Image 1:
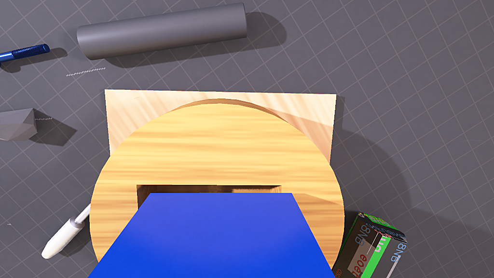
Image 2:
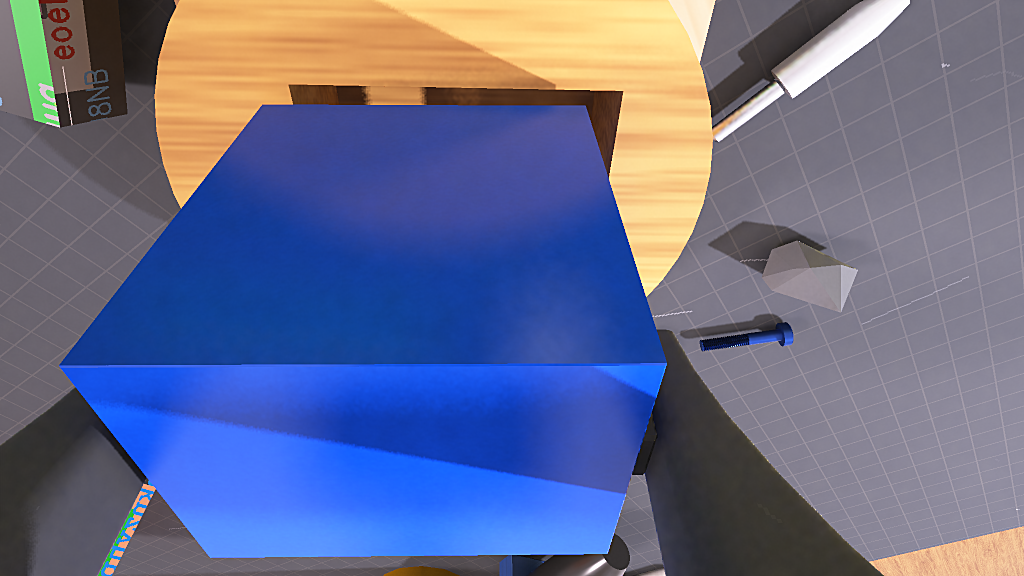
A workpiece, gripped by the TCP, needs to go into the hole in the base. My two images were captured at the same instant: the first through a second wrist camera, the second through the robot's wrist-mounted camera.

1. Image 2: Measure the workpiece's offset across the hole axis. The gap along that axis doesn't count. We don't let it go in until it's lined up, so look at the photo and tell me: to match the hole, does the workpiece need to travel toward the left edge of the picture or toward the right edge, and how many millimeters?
Toward the right edge, 4.9 mm
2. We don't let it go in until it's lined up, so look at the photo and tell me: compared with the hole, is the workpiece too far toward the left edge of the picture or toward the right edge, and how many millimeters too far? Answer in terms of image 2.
Toward the left edge, 4.9 mm
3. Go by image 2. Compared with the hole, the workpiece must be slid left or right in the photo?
Right
